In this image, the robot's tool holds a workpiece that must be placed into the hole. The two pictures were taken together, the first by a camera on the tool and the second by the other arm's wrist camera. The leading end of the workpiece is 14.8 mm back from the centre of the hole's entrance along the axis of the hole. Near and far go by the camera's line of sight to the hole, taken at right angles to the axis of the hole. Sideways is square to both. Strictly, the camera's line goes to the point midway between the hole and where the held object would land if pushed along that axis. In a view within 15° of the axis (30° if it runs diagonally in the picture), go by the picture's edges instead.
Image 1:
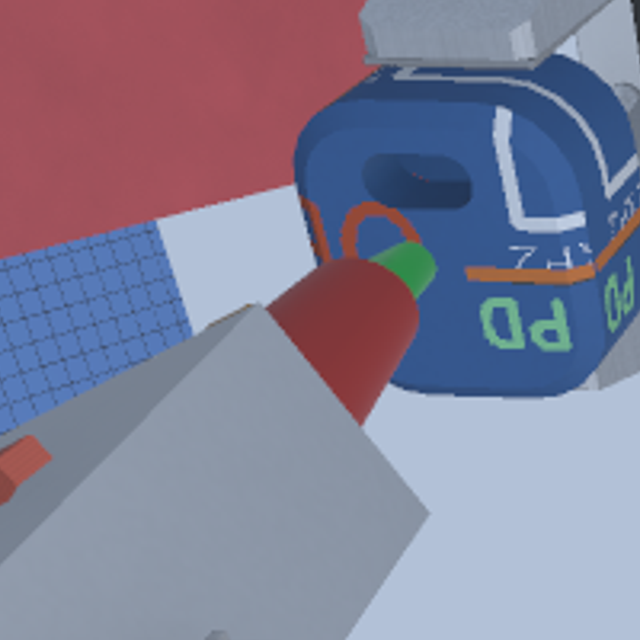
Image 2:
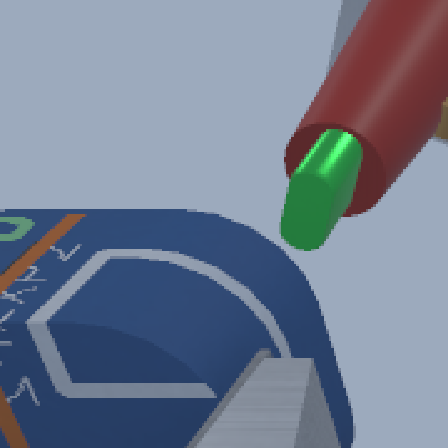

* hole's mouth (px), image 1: [417, 182]
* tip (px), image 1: [390, 274]
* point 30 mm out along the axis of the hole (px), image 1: [245, 334]
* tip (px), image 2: [305, 212]
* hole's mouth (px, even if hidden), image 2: [263, 352]
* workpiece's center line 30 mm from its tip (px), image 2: [421, 46]
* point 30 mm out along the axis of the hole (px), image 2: [404, 165]
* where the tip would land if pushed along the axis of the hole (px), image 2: [224, 311]
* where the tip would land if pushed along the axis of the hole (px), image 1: [464, 204]
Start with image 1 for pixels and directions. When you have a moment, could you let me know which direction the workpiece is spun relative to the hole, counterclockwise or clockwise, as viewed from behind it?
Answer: Counterclockwise
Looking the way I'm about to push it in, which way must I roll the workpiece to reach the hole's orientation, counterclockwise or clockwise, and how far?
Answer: Clockwise, 26.0°.
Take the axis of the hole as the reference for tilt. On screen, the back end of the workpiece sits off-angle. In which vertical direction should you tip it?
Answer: Up
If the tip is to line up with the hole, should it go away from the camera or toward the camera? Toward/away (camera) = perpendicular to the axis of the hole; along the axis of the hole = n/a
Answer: away
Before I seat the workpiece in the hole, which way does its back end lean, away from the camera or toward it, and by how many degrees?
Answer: Toward the camera, by 1.9 degrees.
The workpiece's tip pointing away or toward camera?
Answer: away
